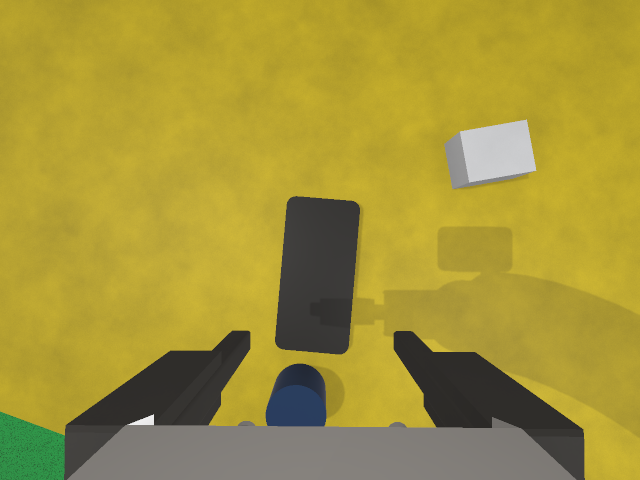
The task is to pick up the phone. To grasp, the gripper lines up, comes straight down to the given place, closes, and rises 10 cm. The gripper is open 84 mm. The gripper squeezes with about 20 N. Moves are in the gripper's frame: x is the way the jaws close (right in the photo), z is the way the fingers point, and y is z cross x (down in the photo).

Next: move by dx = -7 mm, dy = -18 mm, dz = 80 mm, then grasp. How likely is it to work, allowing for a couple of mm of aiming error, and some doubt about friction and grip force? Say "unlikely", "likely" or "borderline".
likely
